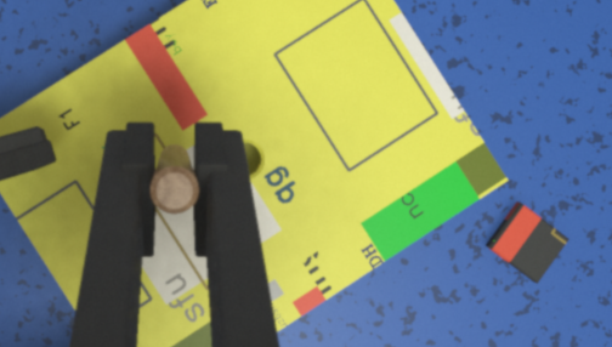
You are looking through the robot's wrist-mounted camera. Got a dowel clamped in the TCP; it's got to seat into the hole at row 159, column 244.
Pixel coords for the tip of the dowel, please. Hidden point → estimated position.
[174, 158]
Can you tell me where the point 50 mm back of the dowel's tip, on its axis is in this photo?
[174, 176]
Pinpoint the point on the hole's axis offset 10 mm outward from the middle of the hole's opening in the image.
[249, 161]
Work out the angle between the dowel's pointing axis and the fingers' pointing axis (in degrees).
30°
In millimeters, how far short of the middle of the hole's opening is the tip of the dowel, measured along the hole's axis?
Unclear when looking along the axis: probably 0 to 18 mm. A side view would help.
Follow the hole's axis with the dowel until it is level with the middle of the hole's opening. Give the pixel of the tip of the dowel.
[173, 157]
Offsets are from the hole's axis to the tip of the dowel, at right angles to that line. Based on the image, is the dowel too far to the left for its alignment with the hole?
Yes
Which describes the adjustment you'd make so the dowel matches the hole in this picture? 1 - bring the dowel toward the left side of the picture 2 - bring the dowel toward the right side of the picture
2
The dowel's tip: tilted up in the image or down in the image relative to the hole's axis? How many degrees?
Up, 1°
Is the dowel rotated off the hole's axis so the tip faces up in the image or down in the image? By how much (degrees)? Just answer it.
Up, 1°
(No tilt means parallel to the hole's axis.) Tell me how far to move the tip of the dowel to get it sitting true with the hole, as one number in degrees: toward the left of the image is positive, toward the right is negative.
2°
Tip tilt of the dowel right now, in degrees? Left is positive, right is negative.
-2°
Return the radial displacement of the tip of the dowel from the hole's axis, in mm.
22.6 mm
